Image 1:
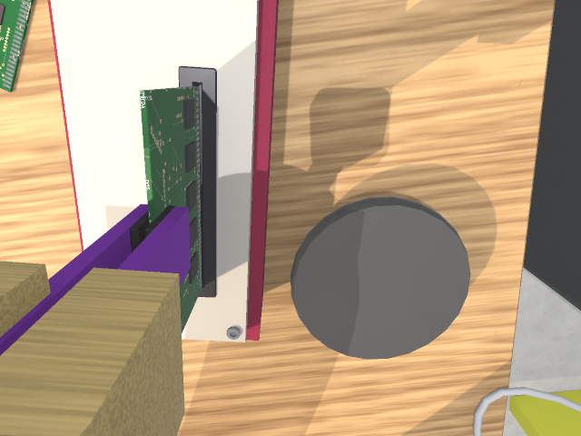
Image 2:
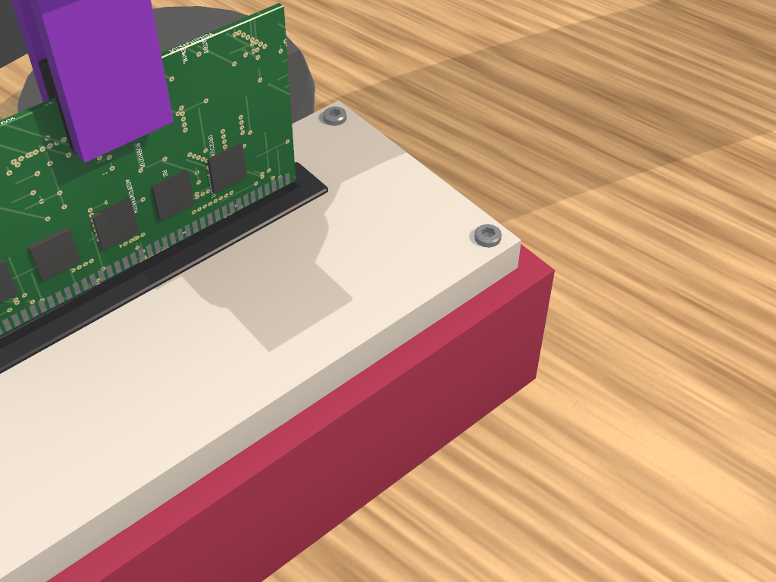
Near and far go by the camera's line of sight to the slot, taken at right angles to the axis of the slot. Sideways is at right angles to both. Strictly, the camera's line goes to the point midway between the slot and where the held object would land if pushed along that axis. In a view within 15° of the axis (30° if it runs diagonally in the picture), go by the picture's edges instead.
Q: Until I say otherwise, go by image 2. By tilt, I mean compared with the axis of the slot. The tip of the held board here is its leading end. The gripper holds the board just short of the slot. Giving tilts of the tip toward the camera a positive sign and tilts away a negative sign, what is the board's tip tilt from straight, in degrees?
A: -2°
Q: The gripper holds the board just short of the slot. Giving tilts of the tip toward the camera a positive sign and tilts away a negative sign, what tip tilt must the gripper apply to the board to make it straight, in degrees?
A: +2°
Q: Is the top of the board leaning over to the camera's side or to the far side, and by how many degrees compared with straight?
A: To the camera's side, 2 degrees.
